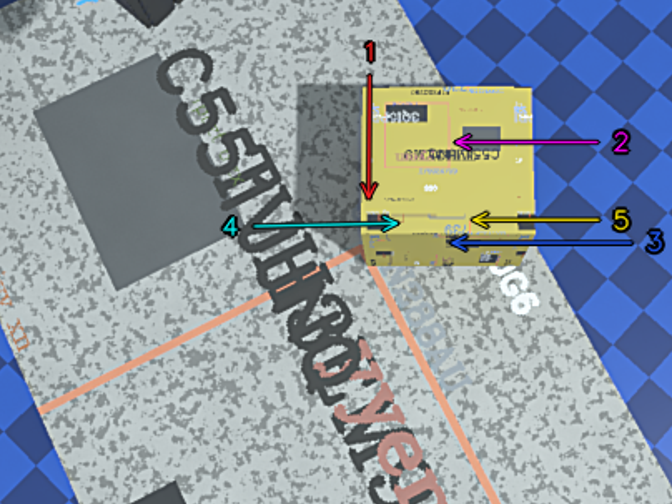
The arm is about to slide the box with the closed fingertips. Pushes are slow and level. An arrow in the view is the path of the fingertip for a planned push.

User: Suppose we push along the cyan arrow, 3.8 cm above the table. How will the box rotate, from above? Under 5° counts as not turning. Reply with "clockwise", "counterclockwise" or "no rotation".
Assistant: counterclockwise
